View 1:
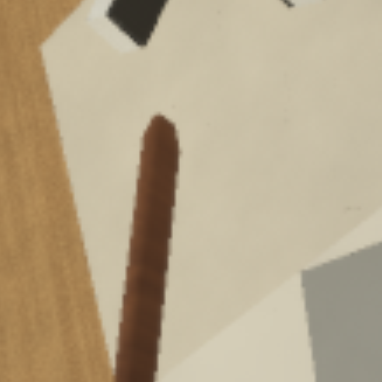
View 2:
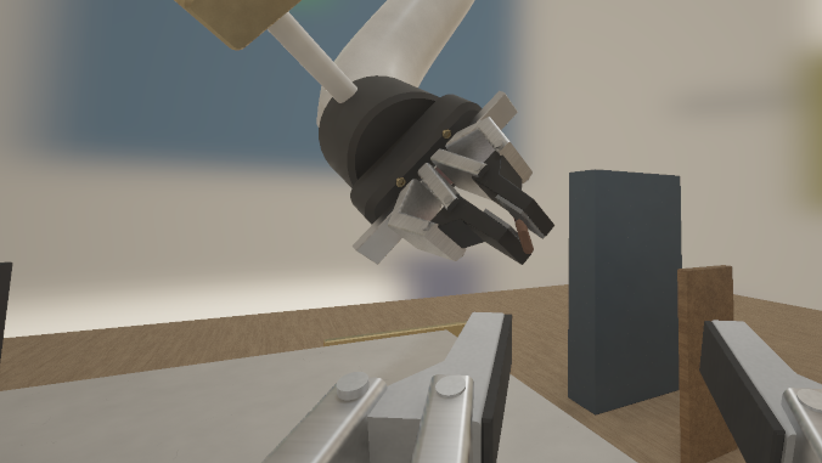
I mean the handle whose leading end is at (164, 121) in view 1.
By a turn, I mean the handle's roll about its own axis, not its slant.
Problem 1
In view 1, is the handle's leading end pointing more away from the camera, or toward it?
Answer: Away

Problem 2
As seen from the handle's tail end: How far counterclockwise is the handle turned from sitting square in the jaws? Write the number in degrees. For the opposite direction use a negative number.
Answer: 32
